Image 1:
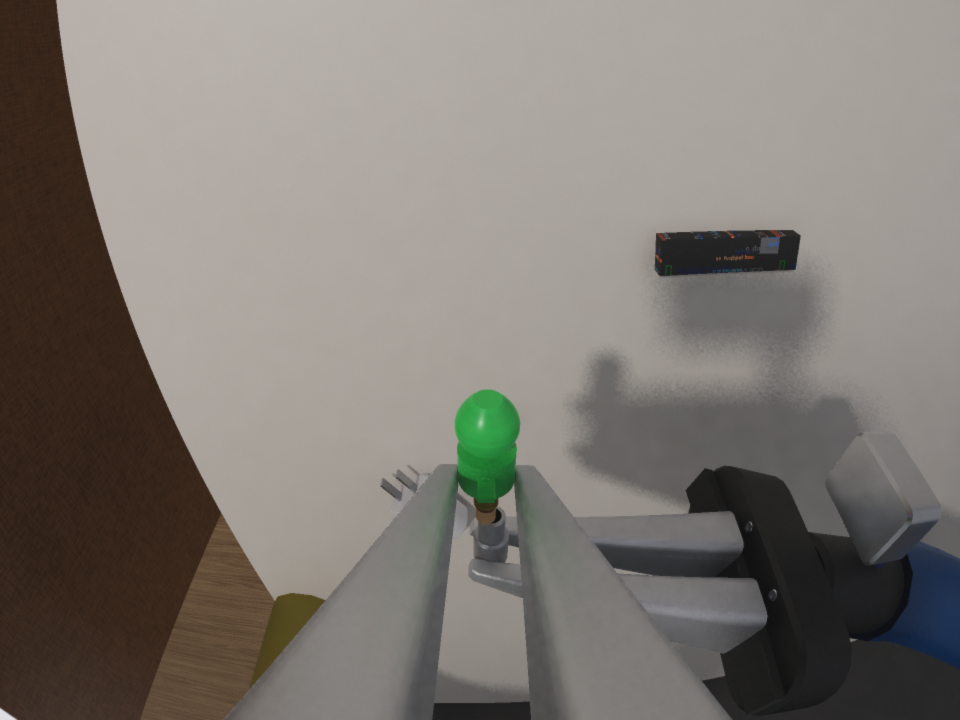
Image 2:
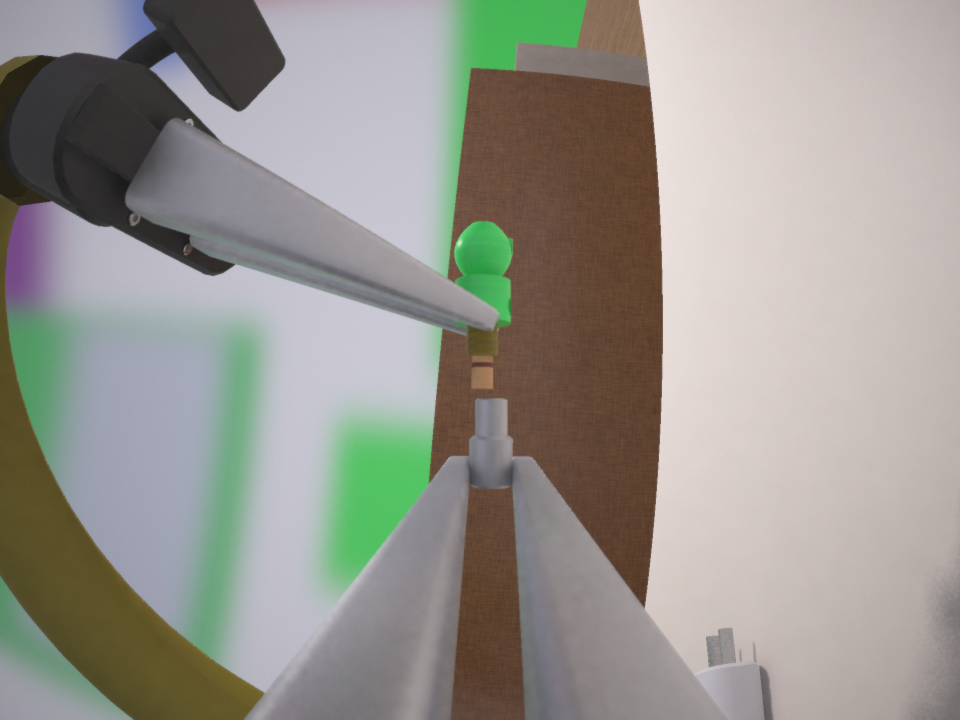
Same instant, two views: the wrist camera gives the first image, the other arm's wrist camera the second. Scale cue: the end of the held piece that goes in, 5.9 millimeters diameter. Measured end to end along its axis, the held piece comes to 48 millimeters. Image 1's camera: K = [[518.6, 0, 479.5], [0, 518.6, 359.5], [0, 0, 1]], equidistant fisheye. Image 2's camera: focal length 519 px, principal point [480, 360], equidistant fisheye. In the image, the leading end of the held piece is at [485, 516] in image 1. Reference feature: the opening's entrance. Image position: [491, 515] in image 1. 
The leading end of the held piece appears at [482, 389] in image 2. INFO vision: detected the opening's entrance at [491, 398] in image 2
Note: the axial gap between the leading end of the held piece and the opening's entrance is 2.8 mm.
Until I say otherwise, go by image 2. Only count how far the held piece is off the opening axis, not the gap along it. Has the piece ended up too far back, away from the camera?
Yes

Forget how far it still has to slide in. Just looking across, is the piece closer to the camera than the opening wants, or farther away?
farther away

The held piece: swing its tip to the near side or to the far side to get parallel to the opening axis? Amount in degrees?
0.0°
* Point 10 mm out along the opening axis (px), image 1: [492, 495]
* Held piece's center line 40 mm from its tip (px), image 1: [487, 421]
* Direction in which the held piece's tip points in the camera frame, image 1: [0.00, 0.80, 0.60]
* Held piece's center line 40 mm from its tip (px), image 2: [483, 249]
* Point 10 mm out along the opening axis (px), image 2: [491, 362]
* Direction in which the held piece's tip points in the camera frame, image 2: [-0.01, 0.99, -0.11]
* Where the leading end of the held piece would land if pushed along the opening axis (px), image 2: [482, 399]
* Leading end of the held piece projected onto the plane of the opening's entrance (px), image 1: [485, 522]
